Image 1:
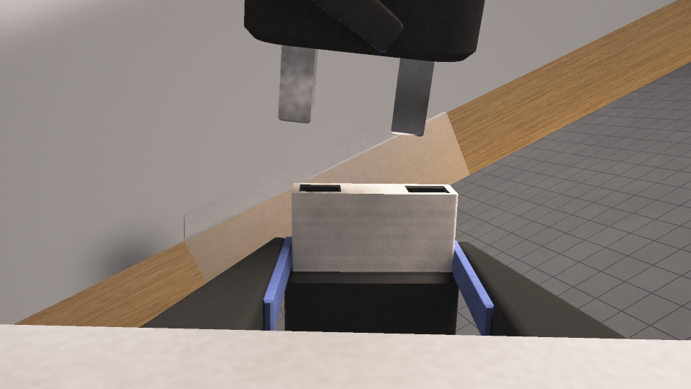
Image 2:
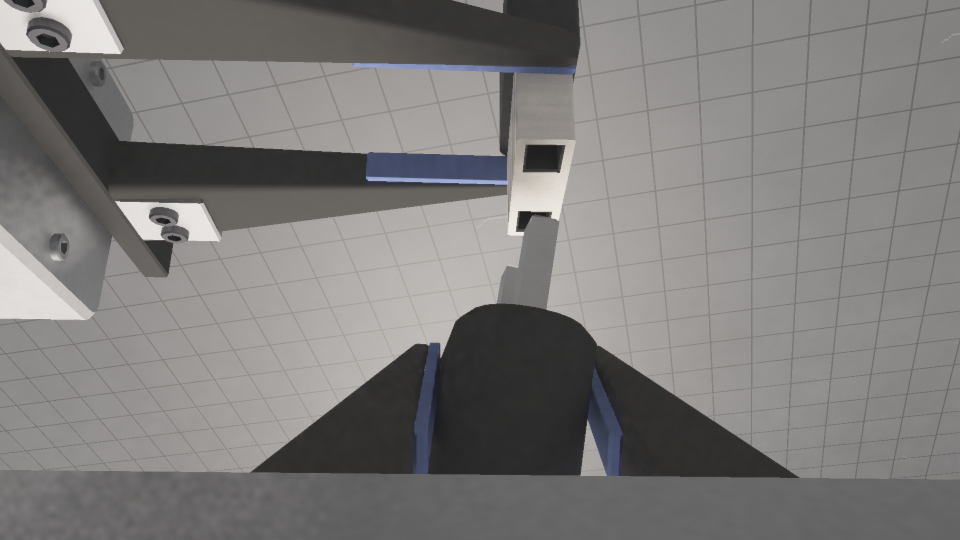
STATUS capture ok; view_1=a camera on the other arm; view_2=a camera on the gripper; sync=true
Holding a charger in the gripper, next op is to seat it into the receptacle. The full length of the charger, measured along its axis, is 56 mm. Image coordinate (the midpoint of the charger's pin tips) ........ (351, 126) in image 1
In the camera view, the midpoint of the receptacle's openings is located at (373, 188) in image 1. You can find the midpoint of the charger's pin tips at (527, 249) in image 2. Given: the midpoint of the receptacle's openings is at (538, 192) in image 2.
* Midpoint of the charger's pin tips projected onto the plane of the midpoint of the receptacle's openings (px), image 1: (349, 190)

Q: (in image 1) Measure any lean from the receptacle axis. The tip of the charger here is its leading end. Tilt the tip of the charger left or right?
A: Right

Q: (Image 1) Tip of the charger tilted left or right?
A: Left
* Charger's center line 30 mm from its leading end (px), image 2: (497, 438)
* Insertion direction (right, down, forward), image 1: [-0.02, 0.97, 0.24]

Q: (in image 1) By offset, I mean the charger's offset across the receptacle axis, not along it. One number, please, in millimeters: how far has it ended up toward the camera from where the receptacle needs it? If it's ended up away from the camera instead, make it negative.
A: +2.7 mm

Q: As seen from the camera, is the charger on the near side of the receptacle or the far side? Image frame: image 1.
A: near

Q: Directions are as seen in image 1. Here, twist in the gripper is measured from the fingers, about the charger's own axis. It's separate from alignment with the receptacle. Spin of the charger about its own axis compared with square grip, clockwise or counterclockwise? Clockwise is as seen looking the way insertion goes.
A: Clockwise

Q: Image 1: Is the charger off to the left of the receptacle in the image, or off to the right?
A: It's off to the left.
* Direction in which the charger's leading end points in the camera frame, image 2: [0.17, -0.93, 0.34]
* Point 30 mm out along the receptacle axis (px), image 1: (378, 37)
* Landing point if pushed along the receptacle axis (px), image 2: (526, 177)
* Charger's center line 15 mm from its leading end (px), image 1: (358, 49)

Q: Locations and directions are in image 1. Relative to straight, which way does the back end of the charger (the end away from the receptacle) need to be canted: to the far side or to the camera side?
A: Far side

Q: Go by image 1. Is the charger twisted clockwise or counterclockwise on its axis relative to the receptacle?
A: Clockwise

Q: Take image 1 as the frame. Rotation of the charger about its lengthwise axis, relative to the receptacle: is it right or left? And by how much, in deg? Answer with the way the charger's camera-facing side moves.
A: Left, 7°
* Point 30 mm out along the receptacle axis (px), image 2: (542, 362)

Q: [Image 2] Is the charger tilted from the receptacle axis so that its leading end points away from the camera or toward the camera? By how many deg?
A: Toward, 3°

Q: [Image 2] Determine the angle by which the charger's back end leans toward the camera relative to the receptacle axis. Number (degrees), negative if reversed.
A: -3
